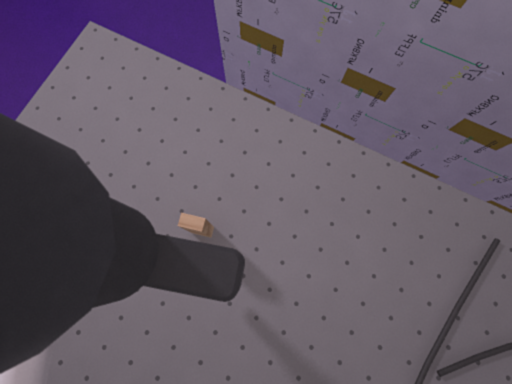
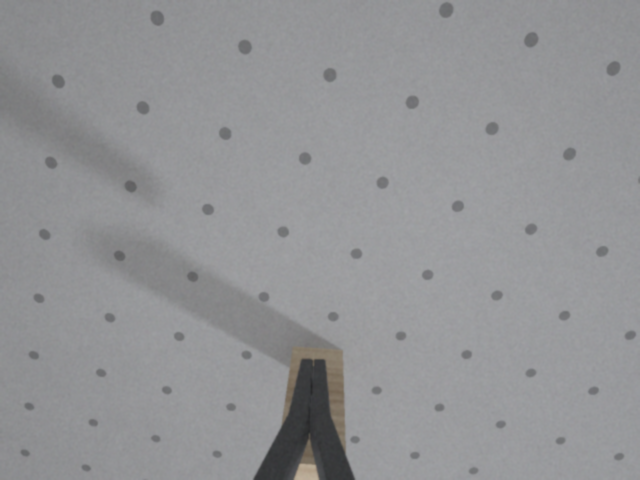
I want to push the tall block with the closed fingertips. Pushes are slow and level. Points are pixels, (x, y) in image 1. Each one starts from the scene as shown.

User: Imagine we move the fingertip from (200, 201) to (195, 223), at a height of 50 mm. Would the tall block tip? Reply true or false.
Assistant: true

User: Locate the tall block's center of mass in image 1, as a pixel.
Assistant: (197, 226)

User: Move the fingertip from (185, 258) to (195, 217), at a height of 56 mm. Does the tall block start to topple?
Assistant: Yes
